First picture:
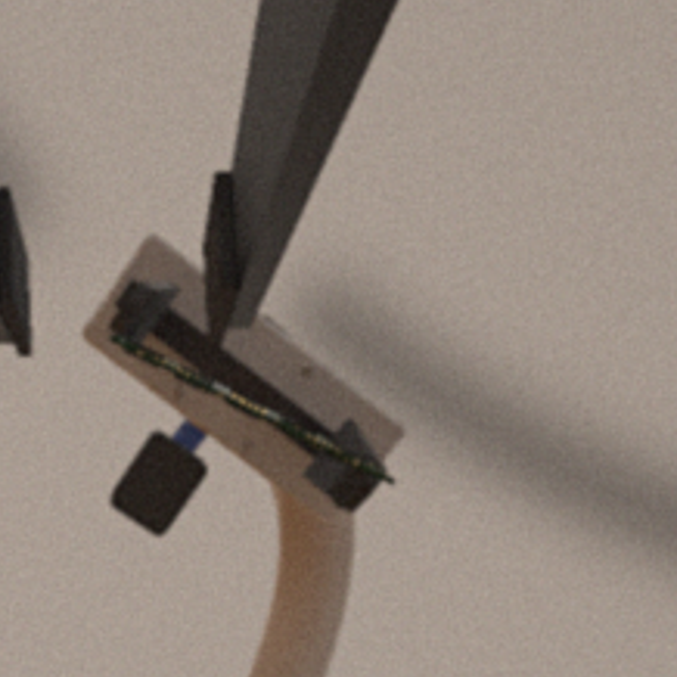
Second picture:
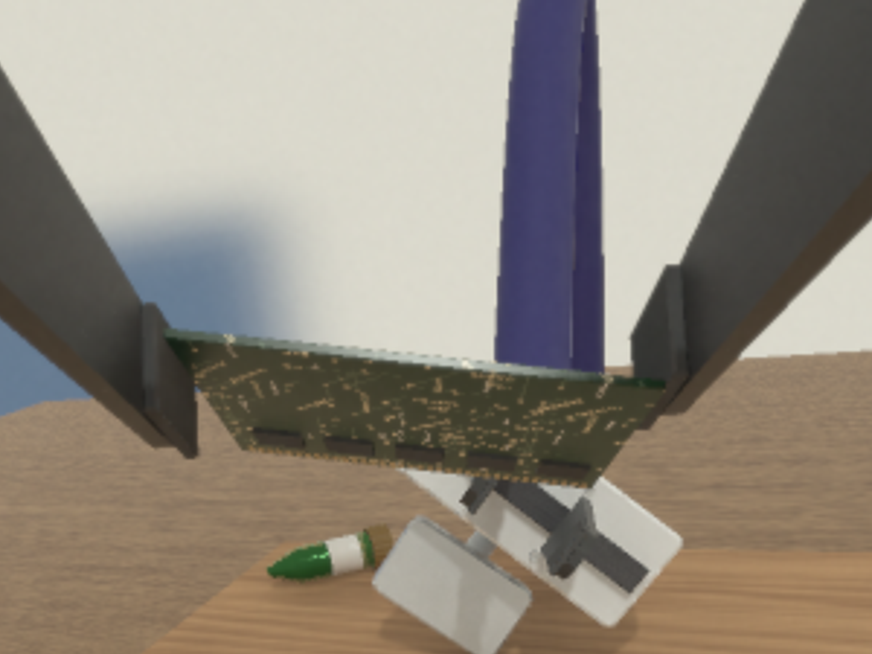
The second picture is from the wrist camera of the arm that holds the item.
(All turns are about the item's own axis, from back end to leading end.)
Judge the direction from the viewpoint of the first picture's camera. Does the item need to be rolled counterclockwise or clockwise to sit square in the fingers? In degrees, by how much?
clockwise, 10°
